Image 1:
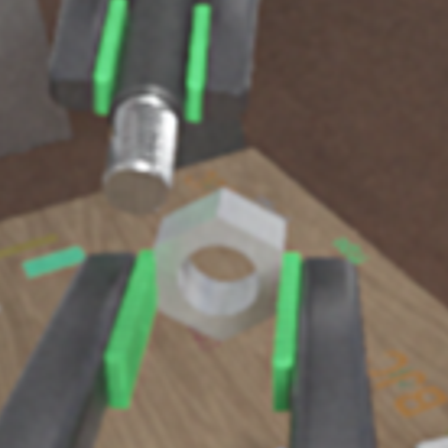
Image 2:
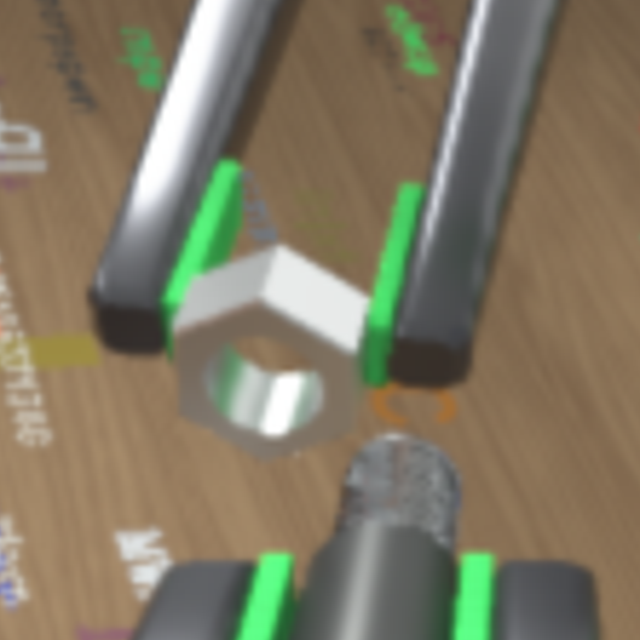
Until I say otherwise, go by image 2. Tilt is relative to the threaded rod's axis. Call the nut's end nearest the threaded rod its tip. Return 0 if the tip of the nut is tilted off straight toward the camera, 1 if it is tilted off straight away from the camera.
1
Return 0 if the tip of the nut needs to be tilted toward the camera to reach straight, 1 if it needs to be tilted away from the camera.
0
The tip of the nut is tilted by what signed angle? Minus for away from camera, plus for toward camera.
-14°
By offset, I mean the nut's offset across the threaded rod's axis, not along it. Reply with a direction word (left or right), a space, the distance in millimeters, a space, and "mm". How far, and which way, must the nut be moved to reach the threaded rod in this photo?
right 10.8 mm
